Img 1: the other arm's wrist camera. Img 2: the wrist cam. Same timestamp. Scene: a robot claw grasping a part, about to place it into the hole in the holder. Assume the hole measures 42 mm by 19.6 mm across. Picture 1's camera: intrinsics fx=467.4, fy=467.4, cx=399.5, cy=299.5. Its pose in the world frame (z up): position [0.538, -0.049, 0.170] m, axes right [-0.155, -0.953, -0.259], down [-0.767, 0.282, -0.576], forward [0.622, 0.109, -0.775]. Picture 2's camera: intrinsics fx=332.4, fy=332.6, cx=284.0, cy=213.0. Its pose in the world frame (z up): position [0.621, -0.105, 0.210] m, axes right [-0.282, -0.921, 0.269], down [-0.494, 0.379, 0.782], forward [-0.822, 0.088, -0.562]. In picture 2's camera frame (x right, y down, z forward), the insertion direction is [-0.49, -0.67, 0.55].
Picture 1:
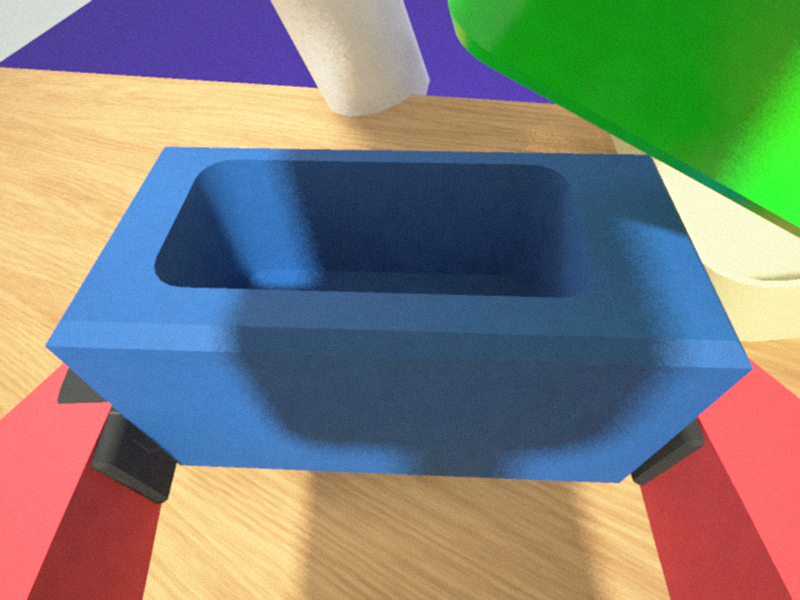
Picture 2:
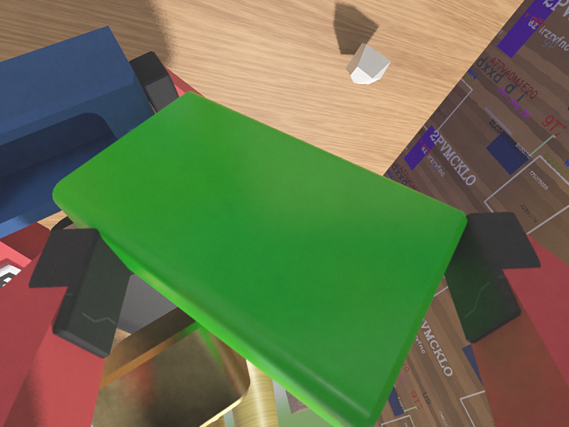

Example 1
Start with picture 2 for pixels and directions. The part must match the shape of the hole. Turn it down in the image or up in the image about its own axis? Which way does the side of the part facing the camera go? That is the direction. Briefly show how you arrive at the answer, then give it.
Across its tip, its midline runs from x=72, y=214 to x=197, y=118
Matched to the hole, that would run from x=76, y=217 to x=196, y=114
So it's rolled about 4° up in the image
Final answer: Down

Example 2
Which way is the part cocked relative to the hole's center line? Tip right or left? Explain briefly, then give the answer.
Tip at x=142, y=160
50 mm back along its center line: x=314, y=261
If it were straight, that would be at x=220, y=338
The difference has a component of 111.6 px right
At about 5.22 px/mm, that's 111.6 / 5.22 = 21.4 mm
Its rear end leans asin(21.4 / 50) = 25° that way, so its tip points left
Final answer: Left

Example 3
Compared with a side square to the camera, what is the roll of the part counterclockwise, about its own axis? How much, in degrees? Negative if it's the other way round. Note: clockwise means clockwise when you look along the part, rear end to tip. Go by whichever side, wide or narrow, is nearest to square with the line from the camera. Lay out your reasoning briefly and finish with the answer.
Across its tip, its midline runs from x=72, y=214 to x=197, y=118
Square to the camera, that would run from x=98, y=229 to x=184, y=94
So it's rolled about 26° clockwise
Final answer: -26

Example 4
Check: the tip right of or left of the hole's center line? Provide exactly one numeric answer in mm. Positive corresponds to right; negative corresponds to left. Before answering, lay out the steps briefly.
Tip at x=142, y=160, hole at x=36, y=172
Gap along the axis ≈ 12.4 mm
Pushed straight in, it lands at x=130, y=133
Its miss has a component of 102.1 px right
Scale that way ≈ 4.39 px/mm
Offset = 102.1 / 4.39 = 23.3 mm
Final answer: 23.3

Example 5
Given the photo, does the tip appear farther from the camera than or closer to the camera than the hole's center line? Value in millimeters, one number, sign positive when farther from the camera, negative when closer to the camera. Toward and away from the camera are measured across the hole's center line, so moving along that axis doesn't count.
-7.8

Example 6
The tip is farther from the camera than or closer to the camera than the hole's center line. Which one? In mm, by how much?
Closer, 7.8 mm
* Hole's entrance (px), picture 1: x=375, y=219
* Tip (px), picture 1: x=669, y=111
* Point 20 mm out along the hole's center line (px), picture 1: x=360, y=4
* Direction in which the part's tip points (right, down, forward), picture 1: [-0.42, 0.49, 0.77]
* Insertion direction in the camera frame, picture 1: [0.01, 0.62, 0.79]
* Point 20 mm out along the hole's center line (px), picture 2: x=43, y=227
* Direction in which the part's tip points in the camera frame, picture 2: [-0.82, -0.45, 0.35]
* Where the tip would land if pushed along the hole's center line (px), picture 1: x=615, y=225

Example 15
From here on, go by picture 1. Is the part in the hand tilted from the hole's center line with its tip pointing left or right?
Left

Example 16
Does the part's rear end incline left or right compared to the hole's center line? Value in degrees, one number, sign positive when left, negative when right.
-26
